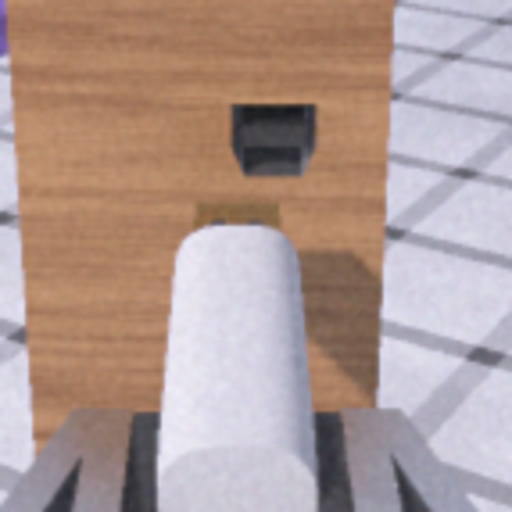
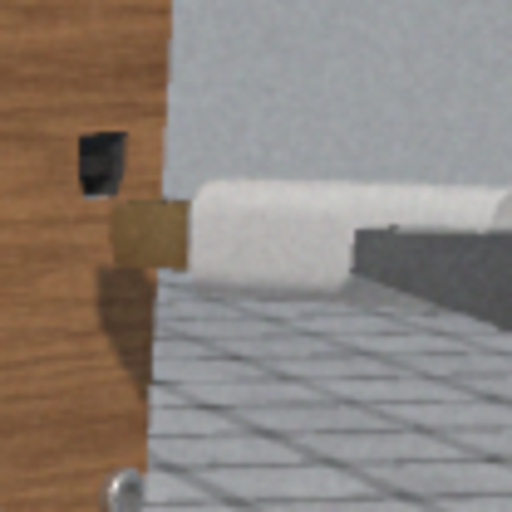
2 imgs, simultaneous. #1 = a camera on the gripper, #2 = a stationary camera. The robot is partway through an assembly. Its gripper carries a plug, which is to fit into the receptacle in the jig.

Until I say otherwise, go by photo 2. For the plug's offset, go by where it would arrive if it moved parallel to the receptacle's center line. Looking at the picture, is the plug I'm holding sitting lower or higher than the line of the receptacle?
lower
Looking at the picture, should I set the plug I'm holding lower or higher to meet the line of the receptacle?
higher
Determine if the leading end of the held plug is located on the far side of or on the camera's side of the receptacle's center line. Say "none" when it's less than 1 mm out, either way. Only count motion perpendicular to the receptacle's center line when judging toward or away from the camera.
Camera's side
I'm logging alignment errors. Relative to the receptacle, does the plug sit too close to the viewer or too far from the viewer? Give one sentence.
It sits too close to the viewer.
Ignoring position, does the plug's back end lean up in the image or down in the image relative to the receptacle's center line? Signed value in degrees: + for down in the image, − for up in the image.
-2
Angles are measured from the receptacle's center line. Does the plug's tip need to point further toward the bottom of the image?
No
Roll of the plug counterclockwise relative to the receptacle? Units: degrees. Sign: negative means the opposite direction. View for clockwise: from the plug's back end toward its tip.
0
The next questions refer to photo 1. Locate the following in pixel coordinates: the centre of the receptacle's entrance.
(273, 140)
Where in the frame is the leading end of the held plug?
(237, 236)
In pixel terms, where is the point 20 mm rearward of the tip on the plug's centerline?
(237, 330)
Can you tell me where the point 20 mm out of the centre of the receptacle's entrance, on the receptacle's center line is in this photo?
(278, 226)
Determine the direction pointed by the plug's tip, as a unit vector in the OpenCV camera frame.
[0.00, -0.36, 0.93]
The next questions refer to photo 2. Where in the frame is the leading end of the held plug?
(130, 232)
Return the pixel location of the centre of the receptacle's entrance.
(102, 165)
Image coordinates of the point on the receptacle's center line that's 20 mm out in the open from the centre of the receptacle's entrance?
(244, 177)
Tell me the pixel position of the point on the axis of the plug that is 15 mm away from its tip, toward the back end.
(239, 237)
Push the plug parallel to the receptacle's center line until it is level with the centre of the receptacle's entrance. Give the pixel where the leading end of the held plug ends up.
(78, 226)
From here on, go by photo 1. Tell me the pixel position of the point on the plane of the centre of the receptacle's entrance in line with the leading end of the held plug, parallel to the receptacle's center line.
(237, 204)
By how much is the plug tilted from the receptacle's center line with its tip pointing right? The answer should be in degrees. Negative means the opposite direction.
0
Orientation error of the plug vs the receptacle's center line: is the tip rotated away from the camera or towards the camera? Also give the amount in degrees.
Away, 2 deg
